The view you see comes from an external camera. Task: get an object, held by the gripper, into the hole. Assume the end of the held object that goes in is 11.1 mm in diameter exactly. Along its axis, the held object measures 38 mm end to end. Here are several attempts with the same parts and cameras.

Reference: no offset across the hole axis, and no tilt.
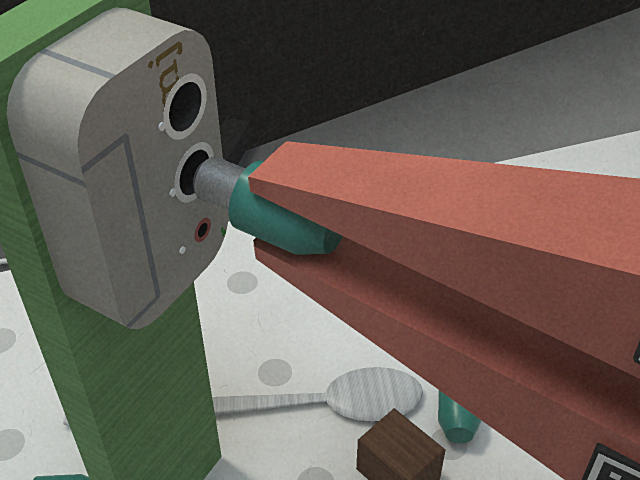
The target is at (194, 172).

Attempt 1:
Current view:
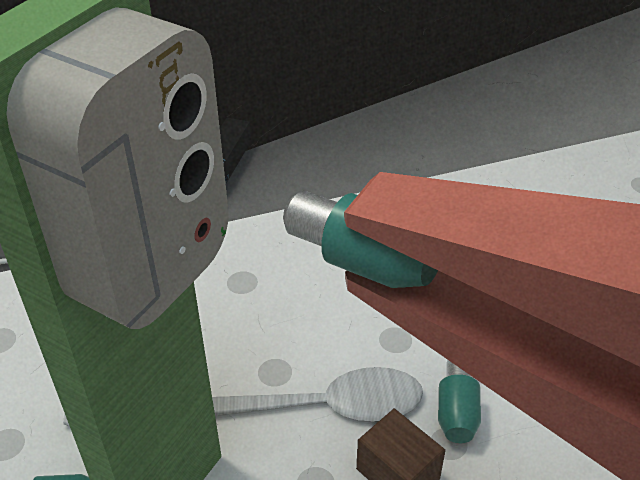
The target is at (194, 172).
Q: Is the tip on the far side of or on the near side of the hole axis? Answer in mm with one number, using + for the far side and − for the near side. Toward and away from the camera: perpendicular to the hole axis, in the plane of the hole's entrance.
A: 6.3
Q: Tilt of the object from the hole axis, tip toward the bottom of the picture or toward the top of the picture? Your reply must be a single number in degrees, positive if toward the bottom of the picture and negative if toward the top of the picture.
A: 1.9
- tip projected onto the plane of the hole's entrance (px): (207, 176)

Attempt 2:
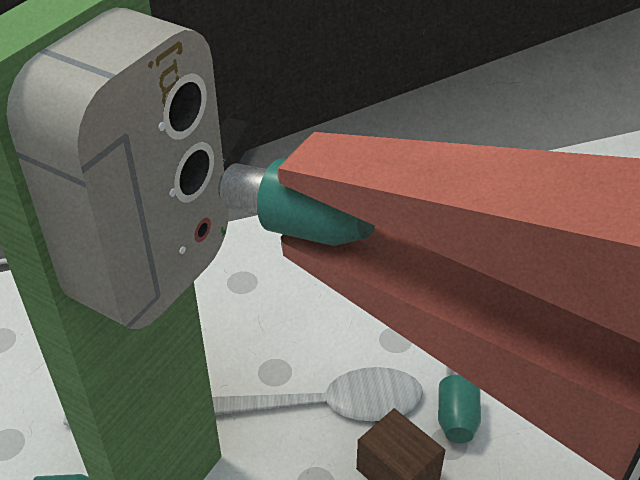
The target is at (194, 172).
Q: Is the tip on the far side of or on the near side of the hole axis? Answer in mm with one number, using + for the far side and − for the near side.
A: 0.2
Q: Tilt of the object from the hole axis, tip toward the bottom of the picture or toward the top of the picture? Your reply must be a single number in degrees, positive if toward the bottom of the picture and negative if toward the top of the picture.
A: 9.0
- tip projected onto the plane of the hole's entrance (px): (195, 171)

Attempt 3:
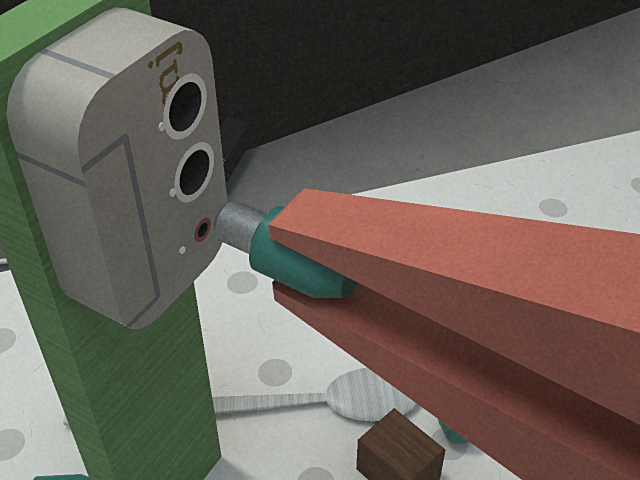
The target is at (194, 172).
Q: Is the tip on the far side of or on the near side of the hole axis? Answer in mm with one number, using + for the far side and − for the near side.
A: 8.9
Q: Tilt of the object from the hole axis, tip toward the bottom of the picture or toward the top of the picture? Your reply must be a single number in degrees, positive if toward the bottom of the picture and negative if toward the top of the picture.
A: -0.6
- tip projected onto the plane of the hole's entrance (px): (199, 208)

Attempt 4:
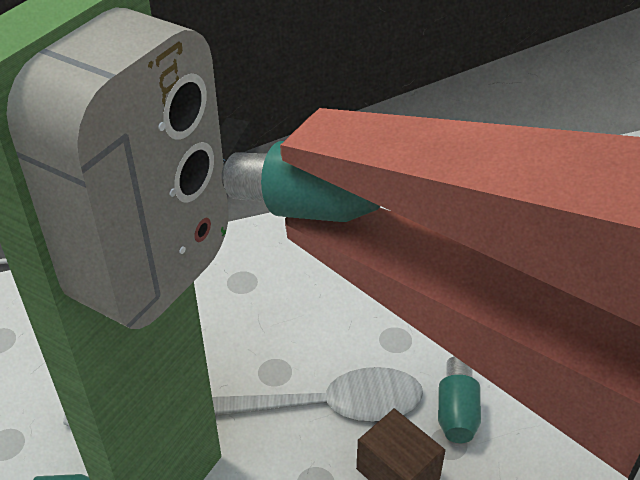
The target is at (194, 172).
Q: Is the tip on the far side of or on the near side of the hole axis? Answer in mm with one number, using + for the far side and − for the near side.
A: -2.9
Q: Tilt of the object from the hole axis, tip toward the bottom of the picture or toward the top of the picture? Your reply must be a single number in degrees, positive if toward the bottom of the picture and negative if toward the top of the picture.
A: 15.0
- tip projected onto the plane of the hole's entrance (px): (192, 160)
